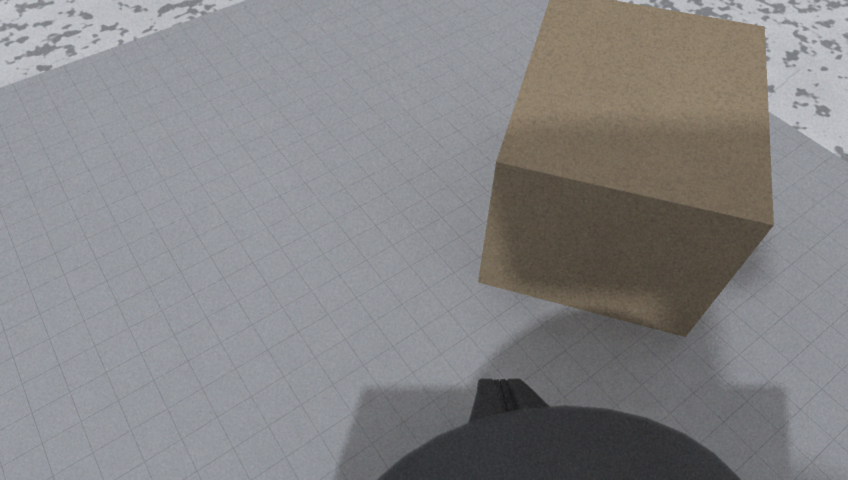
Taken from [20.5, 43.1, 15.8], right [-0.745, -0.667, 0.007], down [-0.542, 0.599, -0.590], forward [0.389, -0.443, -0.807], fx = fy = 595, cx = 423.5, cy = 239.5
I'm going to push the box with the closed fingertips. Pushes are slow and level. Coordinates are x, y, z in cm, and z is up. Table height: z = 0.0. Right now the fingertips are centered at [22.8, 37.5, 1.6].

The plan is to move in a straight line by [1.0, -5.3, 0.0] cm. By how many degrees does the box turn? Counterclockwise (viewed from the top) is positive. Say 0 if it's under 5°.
0

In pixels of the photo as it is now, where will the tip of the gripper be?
[579, 242]

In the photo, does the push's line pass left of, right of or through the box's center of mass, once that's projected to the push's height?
Through it

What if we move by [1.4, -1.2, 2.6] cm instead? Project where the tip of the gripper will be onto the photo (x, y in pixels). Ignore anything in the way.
[495, 273]
